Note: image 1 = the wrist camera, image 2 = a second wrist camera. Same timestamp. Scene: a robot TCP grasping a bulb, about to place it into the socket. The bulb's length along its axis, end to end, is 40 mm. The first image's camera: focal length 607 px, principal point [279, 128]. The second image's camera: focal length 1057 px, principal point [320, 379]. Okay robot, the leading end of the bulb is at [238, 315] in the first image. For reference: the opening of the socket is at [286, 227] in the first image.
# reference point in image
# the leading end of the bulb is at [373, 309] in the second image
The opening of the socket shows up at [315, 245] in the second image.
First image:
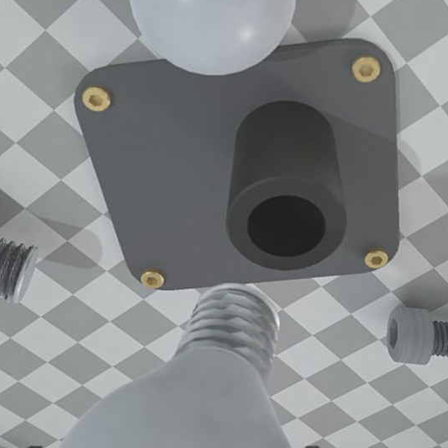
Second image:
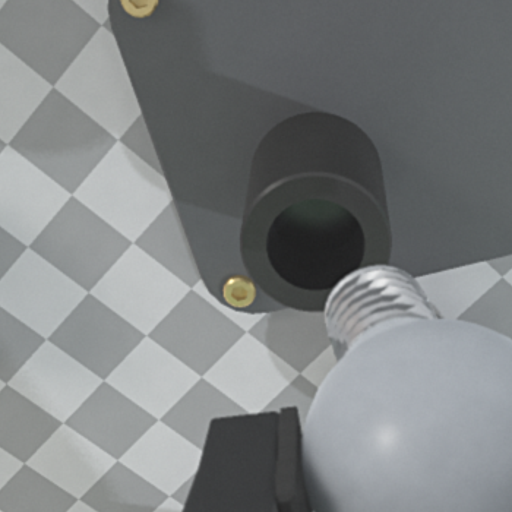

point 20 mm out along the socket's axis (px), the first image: [287, 324]
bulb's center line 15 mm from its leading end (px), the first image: [207, 408]
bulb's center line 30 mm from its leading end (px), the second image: [446, 475]
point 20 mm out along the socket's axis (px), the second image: [315, 318]
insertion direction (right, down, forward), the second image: [0.00, -0.52, 0.86]
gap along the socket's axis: 18.8 mm
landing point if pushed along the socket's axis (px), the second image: [367, 241]
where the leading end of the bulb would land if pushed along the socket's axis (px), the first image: [244, 225]

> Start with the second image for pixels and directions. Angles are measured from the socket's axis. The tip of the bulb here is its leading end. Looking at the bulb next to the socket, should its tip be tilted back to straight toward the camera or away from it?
Its tip should be tilted back away from the camera.

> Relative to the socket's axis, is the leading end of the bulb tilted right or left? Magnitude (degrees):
left, 10°

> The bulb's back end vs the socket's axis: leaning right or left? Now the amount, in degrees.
right, 10°

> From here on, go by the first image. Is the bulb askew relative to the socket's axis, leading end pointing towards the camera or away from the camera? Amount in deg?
away, 4°

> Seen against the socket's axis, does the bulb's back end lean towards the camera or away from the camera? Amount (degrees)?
towards, 4°

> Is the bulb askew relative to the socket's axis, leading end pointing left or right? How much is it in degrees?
right, 10°
